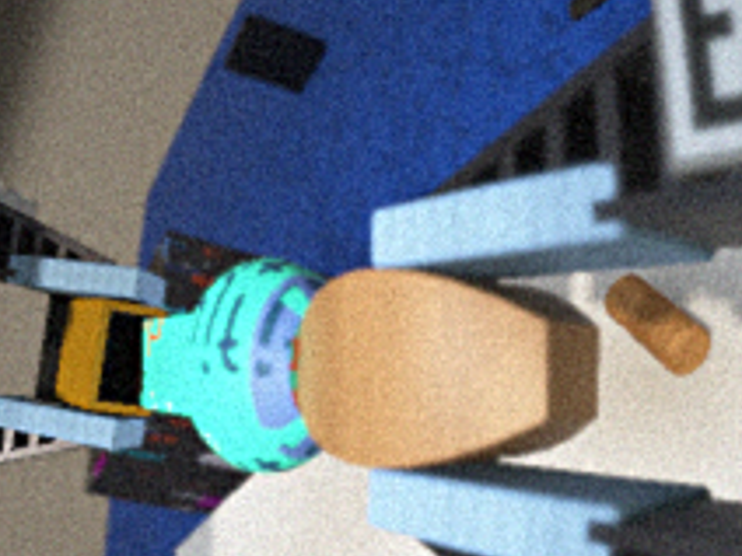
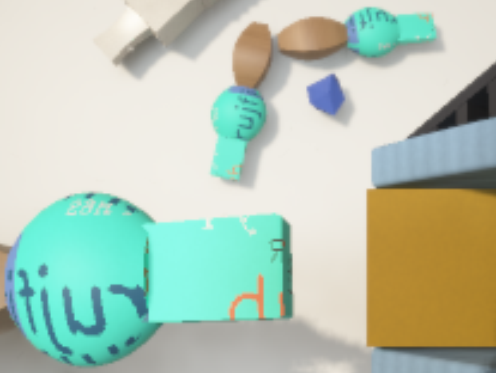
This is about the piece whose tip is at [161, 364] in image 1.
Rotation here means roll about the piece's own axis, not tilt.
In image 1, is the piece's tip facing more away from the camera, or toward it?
away

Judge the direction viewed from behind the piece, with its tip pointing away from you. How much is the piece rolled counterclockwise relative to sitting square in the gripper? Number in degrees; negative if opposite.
0
